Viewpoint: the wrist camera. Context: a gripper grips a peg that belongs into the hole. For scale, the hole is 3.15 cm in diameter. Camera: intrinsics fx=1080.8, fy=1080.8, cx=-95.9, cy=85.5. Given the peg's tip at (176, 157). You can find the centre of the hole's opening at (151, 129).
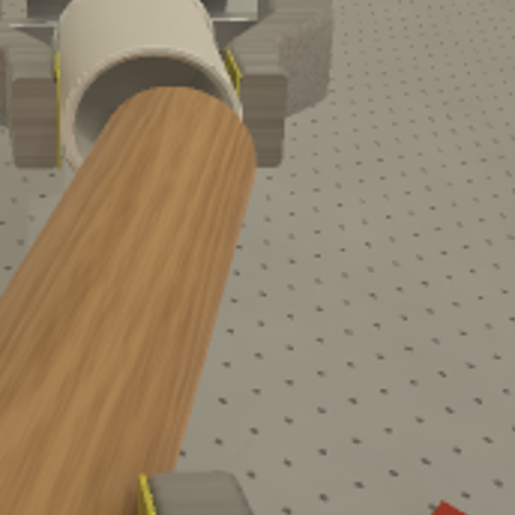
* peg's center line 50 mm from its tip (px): (120, 287)
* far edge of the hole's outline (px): (167, 195)
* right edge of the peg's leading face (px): (254, 148)
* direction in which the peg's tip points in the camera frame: [0.39, -0.35, 0.85]
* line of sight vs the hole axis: 25°
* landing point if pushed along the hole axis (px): (169, 129)
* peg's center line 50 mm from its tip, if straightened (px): (215, 300)
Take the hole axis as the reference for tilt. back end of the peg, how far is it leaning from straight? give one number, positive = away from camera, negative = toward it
-5°
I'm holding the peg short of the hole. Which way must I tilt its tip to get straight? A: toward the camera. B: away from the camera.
A
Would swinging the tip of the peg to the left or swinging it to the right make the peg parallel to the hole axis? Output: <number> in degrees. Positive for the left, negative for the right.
16
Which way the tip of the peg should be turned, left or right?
It should be turned to the left.
